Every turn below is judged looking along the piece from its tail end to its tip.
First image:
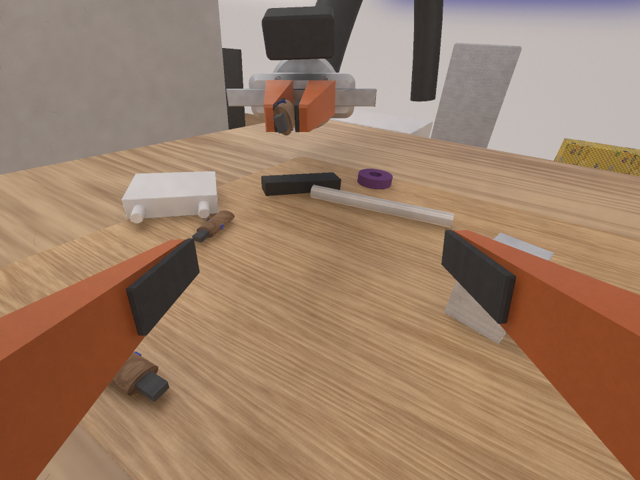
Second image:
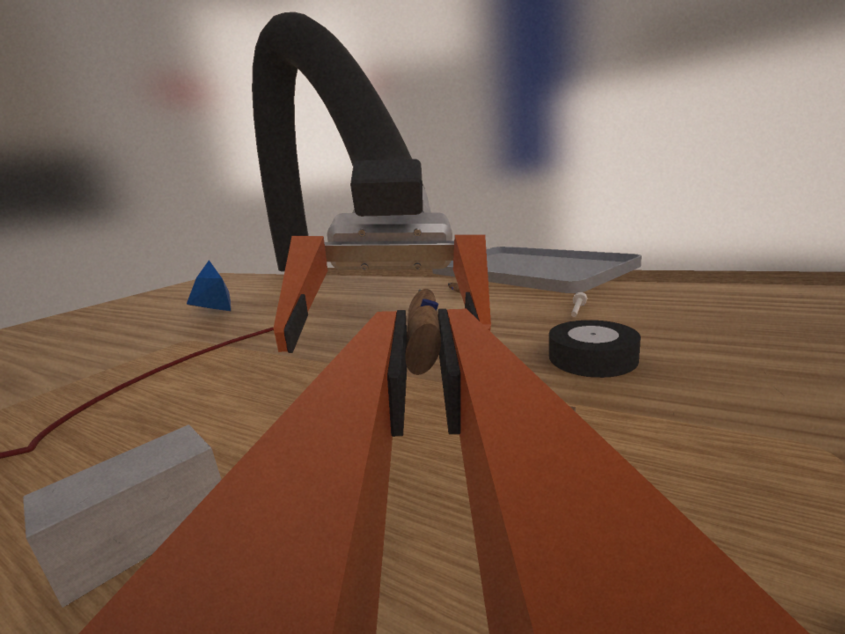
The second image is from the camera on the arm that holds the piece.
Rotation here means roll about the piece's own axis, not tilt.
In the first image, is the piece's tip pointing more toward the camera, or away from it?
Toward

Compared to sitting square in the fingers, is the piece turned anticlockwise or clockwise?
Clockwise

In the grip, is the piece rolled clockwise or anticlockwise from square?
Clockwise
